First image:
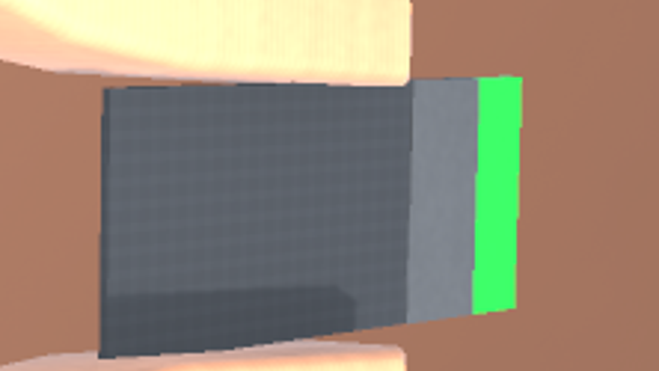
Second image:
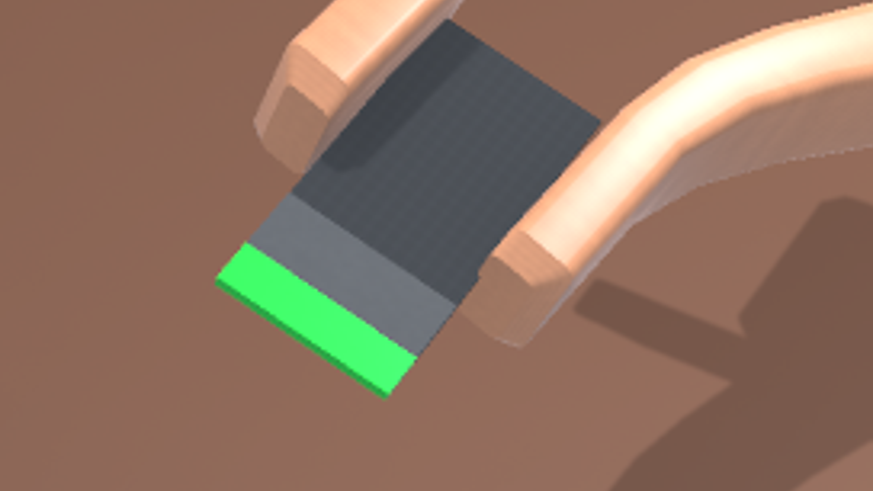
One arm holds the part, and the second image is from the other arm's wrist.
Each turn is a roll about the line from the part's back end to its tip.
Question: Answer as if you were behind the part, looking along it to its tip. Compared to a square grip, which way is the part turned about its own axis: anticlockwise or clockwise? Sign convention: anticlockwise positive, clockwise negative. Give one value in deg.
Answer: -5

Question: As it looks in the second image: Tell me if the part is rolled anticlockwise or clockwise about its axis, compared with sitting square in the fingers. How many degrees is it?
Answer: anticlockwise, 5°
